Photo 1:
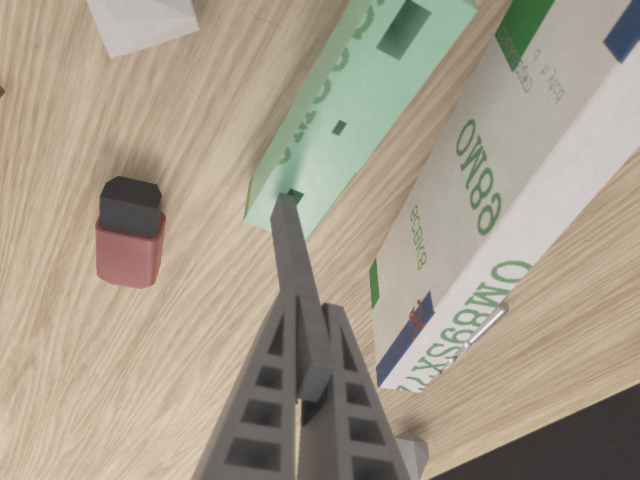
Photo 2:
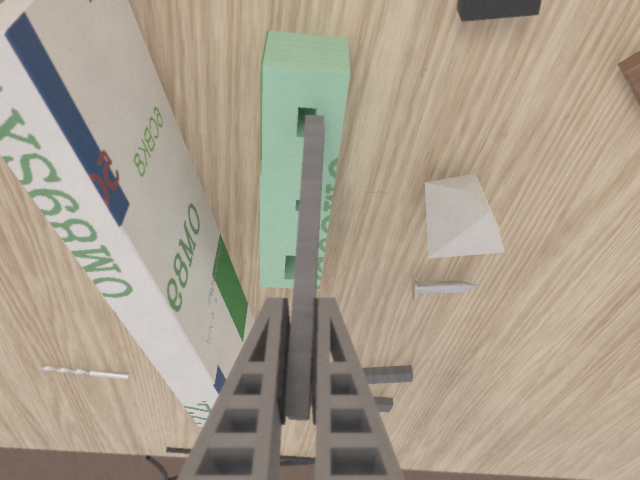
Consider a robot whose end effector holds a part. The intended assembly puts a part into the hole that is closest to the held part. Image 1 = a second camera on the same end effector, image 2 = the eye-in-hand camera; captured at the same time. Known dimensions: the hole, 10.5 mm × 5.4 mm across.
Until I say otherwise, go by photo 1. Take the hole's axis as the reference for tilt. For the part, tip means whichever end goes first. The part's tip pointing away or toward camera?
away
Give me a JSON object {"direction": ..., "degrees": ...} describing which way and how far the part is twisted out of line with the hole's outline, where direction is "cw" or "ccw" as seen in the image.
{"direction": "ccw", "degrees": 6}
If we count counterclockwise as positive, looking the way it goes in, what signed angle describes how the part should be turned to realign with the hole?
-6°
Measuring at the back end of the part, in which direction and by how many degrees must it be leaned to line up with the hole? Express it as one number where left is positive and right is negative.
+7°
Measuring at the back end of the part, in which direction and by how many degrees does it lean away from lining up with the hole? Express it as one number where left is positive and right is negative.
-7°
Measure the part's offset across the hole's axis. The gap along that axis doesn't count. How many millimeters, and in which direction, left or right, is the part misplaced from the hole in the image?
2.9 mm, left
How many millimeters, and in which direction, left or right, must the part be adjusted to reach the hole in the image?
2.9 mm, right
